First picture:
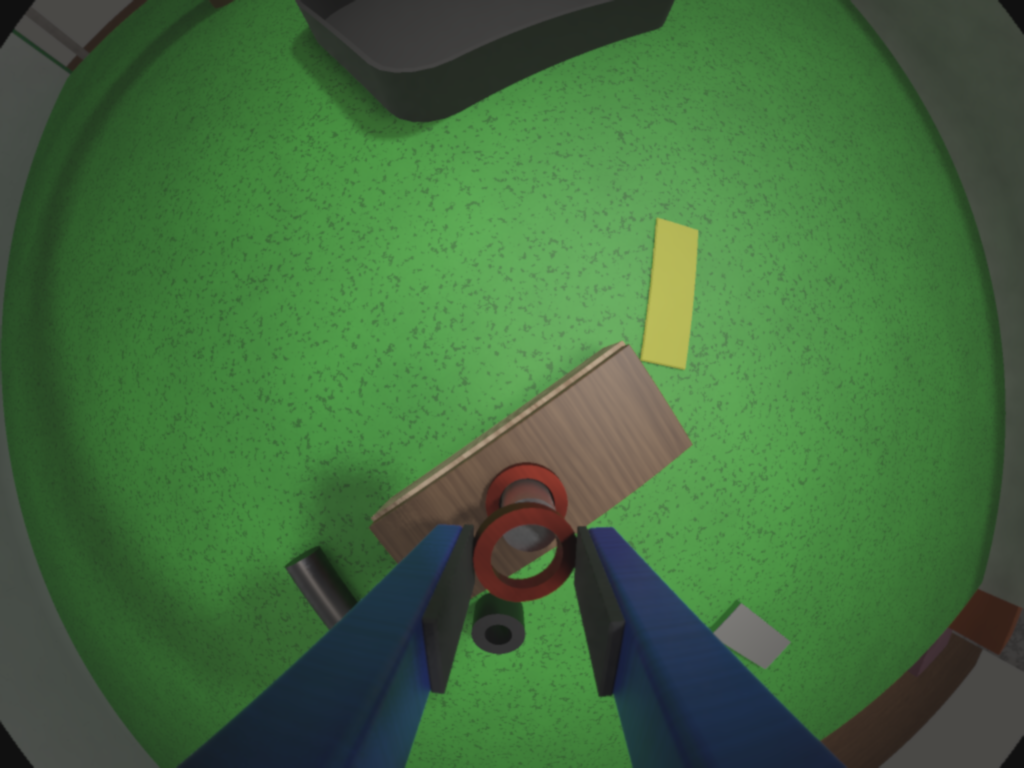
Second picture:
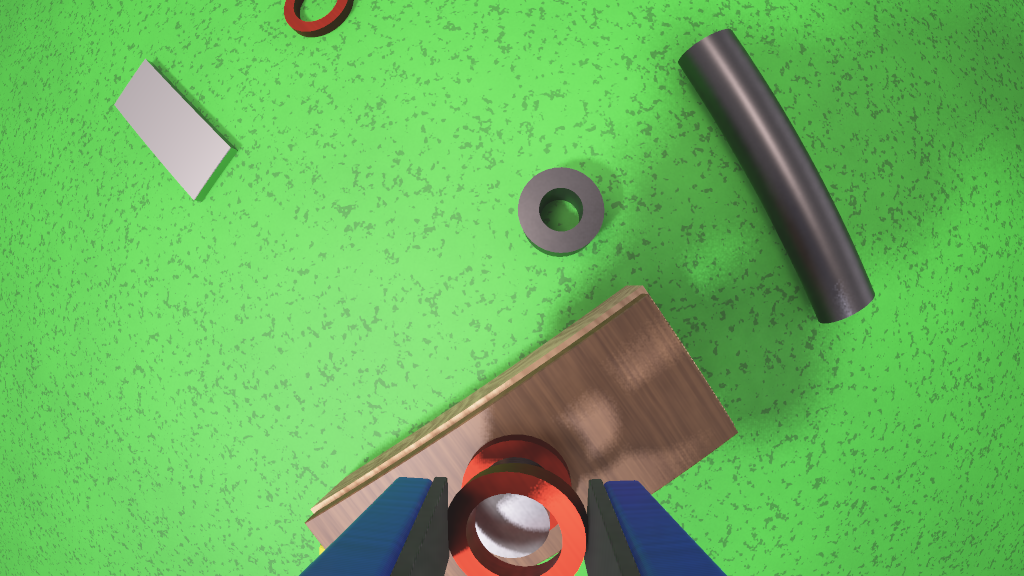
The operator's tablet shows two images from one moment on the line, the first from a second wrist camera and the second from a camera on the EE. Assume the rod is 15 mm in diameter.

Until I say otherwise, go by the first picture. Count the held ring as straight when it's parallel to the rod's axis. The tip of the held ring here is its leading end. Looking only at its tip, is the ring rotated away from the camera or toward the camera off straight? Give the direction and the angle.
Toward the camera, 1.8°

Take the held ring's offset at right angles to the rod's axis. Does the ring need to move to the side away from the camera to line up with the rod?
No

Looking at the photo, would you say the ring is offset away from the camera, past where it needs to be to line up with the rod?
Yes

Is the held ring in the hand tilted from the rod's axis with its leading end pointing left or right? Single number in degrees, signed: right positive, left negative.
-10.1

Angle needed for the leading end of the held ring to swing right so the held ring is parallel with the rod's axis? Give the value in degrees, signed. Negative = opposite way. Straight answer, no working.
10.1

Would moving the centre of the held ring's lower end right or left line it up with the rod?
right

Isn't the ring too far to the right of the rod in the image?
No
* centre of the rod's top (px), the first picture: (530, 525)
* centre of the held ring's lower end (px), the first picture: (522, 548)
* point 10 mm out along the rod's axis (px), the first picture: (532, 541)
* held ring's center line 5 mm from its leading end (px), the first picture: (527, 557)
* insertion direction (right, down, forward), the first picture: [-0.02, -0.01, 1.00]
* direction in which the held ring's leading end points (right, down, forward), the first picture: [-0.20, -0.01, 0.98]
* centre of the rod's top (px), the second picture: (510, 525)
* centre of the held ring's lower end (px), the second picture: (520, 526)
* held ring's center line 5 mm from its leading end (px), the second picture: (513, 538)
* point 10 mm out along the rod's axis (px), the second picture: (506, 549)
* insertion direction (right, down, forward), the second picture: [0.08, 0.00, 1.00]
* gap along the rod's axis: 7.0 mm
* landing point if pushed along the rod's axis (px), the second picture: (522, 510)
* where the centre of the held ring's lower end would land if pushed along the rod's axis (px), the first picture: (521, 537)

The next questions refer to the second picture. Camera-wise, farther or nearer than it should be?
Nearer

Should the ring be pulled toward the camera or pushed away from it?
pushed

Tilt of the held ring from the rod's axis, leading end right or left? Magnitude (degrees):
10.2° right

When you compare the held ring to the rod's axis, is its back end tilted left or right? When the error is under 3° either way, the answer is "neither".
left
